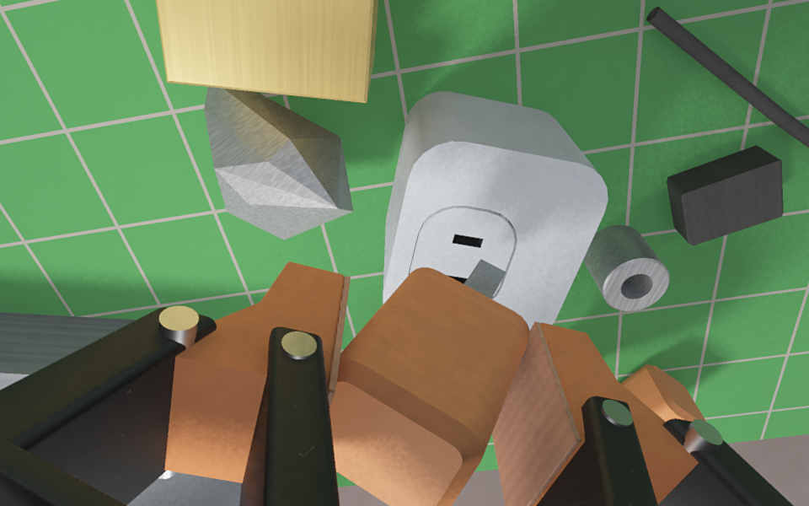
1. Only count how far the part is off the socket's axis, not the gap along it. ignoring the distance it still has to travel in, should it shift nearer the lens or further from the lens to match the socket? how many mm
further from the lens, 3.2 mm
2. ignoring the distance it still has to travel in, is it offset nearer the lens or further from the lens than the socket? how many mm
nearer the lens, 3.2 mm
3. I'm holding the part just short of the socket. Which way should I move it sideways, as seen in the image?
Left.
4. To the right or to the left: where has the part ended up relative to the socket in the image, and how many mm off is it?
To the right, 3.7 mm
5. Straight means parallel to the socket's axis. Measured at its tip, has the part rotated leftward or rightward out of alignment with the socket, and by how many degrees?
Rightward, 24°
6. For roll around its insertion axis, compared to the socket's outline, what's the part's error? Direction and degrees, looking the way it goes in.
Clockwise 6°
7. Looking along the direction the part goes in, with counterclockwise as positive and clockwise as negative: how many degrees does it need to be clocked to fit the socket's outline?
6°
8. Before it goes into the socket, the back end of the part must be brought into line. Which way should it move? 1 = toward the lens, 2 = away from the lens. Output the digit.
2
